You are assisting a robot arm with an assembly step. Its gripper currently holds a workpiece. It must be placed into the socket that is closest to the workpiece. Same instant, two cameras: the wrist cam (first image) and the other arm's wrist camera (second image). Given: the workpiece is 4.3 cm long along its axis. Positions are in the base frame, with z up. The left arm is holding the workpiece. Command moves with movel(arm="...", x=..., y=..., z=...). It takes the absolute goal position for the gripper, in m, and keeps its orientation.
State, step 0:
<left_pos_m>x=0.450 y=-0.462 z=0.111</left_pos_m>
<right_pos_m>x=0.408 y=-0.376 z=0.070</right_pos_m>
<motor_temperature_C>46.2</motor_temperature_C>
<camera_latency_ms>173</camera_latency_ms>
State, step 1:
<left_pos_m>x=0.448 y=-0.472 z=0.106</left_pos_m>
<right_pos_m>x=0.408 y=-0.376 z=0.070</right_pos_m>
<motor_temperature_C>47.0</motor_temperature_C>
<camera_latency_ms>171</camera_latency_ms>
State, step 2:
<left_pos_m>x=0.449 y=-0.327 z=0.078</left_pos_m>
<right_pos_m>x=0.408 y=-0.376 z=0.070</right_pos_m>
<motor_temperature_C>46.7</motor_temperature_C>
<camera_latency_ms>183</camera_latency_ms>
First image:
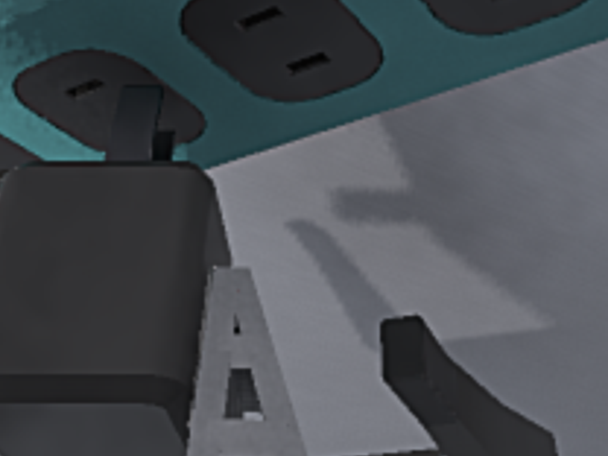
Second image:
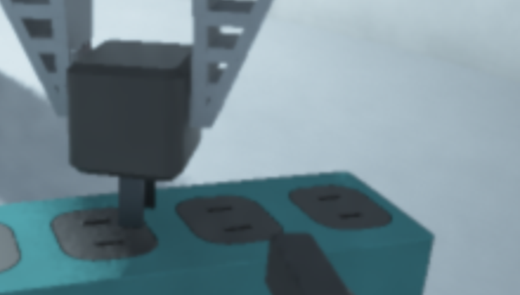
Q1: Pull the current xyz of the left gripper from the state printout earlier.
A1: x=0.449 y=-0.327 z=0.078
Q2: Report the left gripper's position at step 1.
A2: x=0.448 y=-0.472 z=0.106
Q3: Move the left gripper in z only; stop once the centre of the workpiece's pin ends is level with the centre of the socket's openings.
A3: movel(arm="left", x=0.449, y=-0.327, z=0.075)
